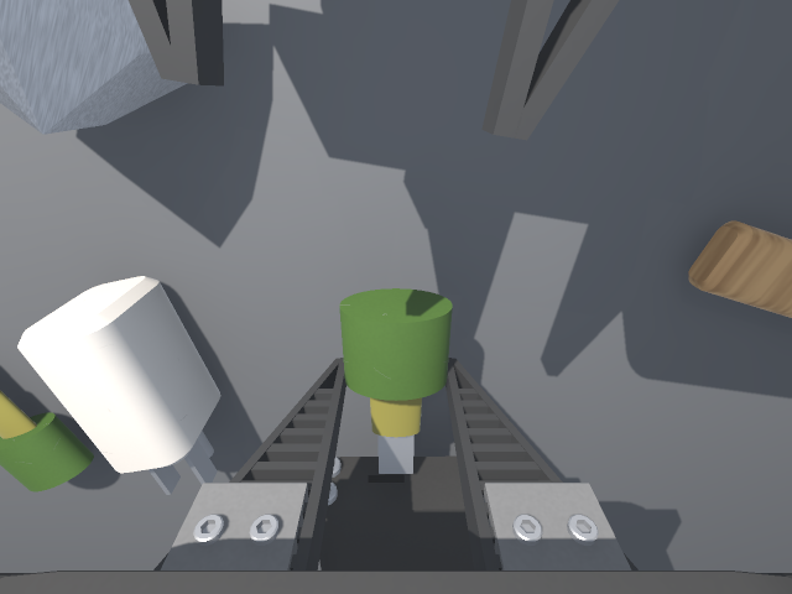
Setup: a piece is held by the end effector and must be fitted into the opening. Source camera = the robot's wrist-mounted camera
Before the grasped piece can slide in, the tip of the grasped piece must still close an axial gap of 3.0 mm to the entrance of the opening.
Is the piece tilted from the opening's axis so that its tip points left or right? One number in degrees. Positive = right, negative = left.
-0.4
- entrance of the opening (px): (385, 478)
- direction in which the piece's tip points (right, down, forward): [0.00, 0.89, 0.46]
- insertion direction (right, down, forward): [0.01, 0.89, 0.46]
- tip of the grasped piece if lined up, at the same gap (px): (385, 471)
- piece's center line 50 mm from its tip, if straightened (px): (394, 318)
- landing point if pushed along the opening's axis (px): (396, 478)
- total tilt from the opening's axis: 0.4 degrees
